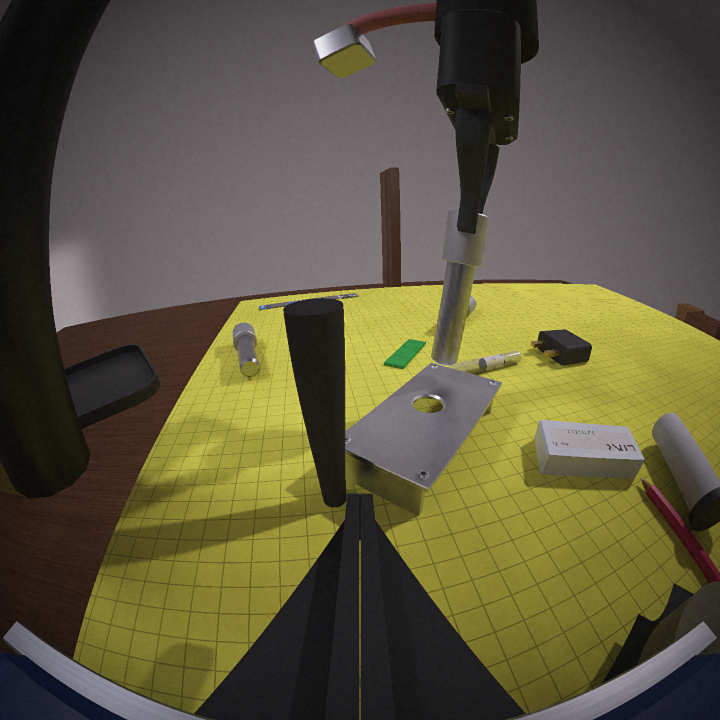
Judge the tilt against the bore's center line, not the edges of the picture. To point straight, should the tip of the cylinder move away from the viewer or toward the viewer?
away
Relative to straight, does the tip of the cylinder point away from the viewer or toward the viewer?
toward
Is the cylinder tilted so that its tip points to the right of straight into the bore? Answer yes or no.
no
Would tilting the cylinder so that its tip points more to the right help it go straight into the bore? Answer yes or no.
yes
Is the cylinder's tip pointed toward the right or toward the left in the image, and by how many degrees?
Toward the left, 7°
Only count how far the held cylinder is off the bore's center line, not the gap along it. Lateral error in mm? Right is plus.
6.9 mm
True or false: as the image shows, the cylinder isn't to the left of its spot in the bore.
True
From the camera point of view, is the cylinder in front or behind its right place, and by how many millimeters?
Behind, 31.6 mm
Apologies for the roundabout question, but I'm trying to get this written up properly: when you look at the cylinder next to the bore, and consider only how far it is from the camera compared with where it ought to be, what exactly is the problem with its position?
It's too far from the camera
